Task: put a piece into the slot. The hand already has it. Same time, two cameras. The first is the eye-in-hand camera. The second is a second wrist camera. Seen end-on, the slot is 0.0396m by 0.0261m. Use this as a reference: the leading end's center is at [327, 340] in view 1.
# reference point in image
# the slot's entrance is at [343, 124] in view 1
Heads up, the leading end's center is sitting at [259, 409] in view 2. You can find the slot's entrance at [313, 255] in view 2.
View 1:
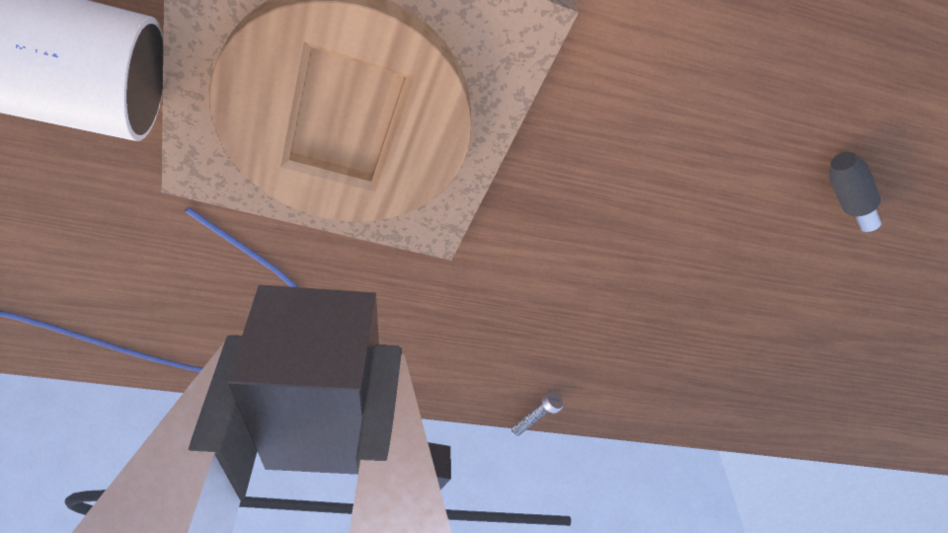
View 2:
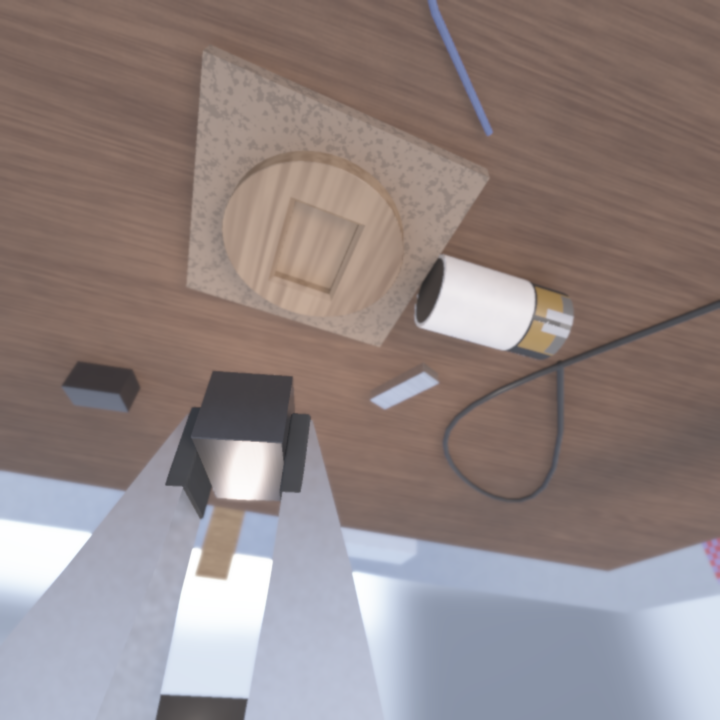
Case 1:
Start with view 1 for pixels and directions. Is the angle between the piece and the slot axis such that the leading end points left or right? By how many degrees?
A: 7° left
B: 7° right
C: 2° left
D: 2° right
D
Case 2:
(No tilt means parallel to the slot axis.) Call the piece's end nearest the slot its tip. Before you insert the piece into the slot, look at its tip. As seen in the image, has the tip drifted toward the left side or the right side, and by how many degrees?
The right side, 2 degrees
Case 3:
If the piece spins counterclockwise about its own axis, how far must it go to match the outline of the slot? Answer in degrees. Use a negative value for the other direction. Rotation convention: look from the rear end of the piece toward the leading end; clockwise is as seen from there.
-16
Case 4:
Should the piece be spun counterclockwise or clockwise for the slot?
Clockwise
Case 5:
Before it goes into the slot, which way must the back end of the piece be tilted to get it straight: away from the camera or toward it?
The back end must be tilted 2° toward the camera.
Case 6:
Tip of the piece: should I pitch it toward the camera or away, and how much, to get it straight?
Away, 2°
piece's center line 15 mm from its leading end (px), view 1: [312, 406]
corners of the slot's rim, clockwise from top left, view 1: [310, 50], [405, 81], [371, 185], [287, 164]
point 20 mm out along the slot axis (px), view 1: [335, 167]
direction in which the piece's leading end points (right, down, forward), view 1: [0.02, -0.75, 0.66]
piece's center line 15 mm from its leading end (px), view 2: [249, 454]
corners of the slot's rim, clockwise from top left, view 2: [294, 203], [358, 227], [328, 297], [273, 279]
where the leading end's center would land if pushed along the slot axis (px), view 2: [300, 254]
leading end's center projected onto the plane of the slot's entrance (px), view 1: [361, 124]
